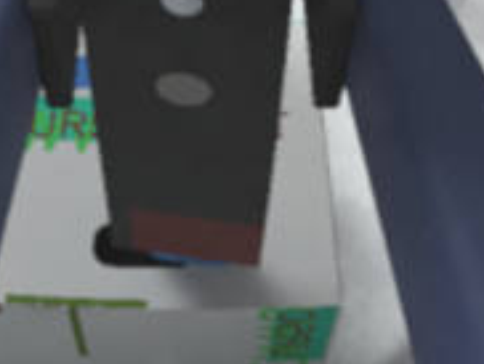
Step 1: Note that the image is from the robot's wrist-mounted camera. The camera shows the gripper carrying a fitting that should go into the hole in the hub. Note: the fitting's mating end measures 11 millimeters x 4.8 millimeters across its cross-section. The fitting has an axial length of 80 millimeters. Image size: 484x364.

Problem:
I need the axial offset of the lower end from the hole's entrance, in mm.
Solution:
1 mm

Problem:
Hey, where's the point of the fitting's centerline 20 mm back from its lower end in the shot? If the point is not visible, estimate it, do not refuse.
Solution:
(193,168)

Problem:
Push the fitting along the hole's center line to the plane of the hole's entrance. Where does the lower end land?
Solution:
(193,249)

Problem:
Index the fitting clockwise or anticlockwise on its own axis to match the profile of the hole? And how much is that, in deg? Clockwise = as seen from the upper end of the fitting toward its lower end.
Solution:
Anticlockwise, 9°

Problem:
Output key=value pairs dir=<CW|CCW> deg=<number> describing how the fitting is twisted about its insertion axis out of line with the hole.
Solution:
dir=CW deg=9

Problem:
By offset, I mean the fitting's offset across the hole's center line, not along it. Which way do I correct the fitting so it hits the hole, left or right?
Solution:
left

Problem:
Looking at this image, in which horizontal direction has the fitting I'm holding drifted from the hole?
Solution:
To the right.

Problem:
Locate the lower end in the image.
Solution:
(193,247)

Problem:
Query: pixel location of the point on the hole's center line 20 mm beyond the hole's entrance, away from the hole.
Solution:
(137,163)

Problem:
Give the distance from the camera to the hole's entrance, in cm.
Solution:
12.9 cm

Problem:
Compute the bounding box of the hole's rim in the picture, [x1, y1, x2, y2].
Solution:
[94, 223, 194, 267]

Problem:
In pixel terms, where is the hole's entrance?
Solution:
(144,245)

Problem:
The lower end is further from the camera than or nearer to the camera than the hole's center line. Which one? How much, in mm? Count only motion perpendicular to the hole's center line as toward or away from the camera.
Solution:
Nearer, 1 mm

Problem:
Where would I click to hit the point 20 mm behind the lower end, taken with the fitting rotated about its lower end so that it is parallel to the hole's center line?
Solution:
(192,165)
